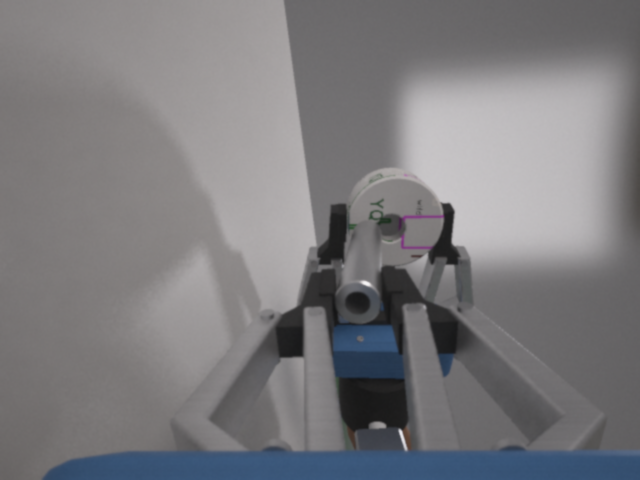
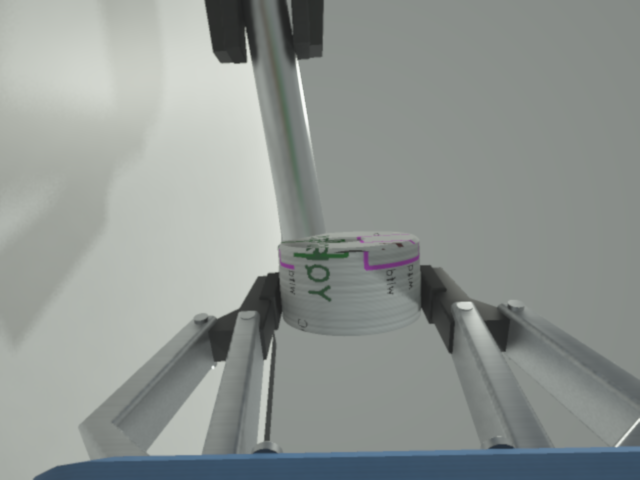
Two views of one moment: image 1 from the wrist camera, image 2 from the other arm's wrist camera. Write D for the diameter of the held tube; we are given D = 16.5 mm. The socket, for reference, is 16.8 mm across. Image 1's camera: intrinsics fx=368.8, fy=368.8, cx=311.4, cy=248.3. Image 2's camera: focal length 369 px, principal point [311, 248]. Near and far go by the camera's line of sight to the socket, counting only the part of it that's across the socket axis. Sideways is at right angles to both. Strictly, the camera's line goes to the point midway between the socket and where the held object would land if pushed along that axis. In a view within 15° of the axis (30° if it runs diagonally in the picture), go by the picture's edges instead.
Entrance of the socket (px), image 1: [391, 228]
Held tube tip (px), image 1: [367, 234]
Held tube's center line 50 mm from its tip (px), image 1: [362, 264]
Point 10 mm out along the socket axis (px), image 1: [393, 234]
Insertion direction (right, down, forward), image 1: [0.06, -0.36, 0.93]
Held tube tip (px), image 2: [304, 236]
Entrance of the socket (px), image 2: [341, 239]
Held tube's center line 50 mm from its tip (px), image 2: [281, 102]
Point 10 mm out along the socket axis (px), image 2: [340, 213]
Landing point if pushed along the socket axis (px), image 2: [305, 242]
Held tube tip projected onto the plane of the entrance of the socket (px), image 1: [366, 233]

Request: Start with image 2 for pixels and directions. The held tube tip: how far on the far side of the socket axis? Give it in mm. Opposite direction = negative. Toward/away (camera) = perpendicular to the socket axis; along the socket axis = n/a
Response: -2

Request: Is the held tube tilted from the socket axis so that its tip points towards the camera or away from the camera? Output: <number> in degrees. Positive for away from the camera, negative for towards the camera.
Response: -3.4

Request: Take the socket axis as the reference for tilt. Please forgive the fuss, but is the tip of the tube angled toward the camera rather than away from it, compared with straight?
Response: Yes

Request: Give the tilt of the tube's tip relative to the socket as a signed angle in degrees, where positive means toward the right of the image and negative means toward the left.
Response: +6.5°

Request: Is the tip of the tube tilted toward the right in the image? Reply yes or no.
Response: yes
